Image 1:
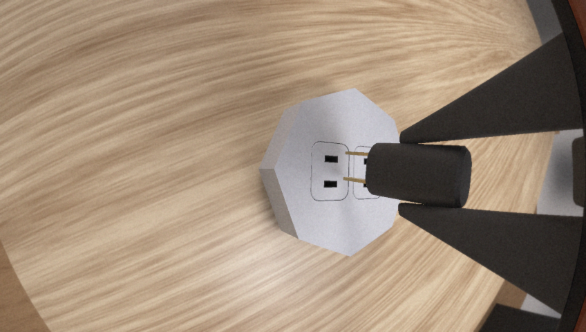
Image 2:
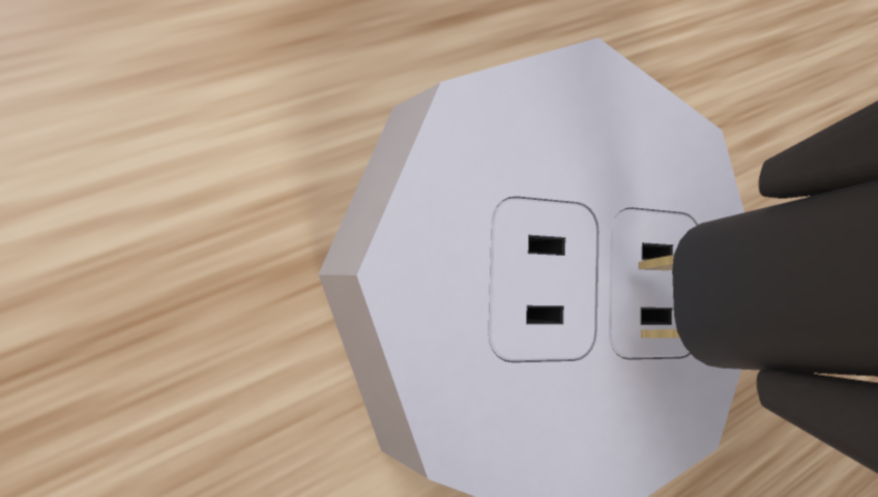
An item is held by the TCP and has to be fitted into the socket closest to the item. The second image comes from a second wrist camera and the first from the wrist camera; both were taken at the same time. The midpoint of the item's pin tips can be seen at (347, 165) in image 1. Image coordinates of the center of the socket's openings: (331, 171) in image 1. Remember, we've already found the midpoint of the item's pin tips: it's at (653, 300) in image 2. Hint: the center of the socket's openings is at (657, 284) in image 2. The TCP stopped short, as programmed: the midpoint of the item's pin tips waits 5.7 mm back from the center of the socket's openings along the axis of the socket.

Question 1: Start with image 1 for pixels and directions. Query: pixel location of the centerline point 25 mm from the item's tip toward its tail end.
(389, 170)
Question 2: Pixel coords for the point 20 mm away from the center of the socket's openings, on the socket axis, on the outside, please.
(357, 171)
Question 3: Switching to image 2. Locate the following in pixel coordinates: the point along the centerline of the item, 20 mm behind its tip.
(724, 293)
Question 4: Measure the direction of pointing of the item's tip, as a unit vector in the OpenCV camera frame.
[-0.29, 0.12, 0.95]
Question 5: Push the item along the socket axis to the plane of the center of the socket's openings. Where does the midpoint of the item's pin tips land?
(632, 299)
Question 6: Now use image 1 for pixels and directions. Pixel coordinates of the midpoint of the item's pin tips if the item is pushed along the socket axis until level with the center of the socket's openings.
(341, 166)
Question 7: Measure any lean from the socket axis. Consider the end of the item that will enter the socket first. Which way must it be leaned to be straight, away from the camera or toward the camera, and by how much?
Away from the camera, 9°
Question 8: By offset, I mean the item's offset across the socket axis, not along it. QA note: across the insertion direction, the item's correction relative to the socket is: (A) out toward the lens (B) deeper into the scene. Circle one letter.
A
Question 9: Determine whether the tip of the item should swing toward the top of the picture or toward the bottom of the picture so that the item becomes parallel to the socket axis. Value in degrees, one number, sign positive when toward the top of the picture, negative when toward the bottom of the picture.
-5
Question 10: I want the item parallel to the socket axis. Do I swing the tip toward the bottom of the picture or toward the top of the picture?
Down
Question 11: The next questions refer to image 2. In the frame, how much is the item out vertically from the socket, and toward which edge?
3.1 mm, toward the bottom edge
